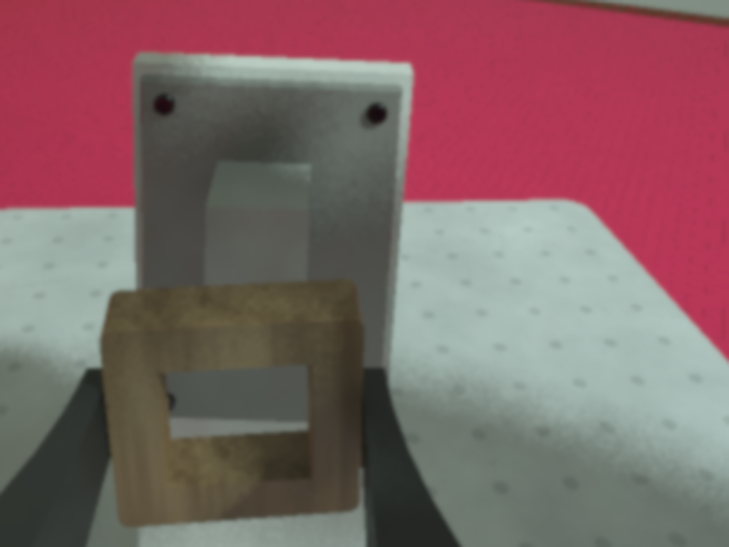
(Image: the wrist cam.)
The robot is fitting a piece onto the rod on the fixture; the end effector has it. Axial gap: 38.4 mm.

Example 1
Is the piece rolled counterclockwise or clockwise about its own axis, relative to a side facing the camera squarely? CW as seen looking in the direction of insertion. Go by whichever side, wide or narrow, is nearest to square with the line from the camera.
counterclockwise

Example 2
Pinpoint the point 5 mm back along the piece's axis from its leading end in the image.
(237,404)

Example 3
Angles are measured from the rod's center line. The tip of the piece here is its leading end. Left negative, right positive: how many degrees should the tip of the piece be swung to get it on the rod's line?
5°

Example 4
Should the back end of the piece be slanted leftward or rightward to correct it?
It should be slanted leftward.

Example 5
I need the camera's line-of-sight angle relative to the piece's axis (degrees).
43

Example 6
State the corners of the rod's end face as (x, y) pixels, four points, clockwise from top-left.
(205,206), (309,210), (305,301), (204,297)

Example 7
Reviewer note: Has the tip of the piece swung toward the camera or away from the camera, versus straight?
The tip has swung 5° toward the camera.

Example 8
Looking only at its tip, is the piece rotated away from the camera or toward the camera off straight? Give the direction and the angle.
Toward the camera, 5°

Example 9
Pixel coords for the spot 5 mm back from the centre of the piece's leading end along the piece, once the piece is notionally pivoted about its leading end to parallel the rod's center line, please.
(234,401)

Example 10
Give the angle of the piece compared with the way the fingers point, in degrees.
6

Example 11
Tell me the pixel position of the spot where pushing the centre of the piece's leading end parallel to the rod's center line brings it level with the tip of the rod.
(254,256)

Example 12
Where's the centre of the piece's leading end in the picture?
(237,380)

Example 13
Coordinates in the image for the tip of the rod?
(256,254)

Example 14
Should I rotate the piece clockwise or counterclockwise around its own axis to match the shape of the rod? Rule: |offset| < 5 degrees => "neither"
neither

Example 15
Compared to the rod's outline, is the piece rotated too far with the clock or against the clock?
against

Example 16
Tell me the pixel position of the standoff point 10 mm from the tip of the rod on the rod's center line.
(252,281)
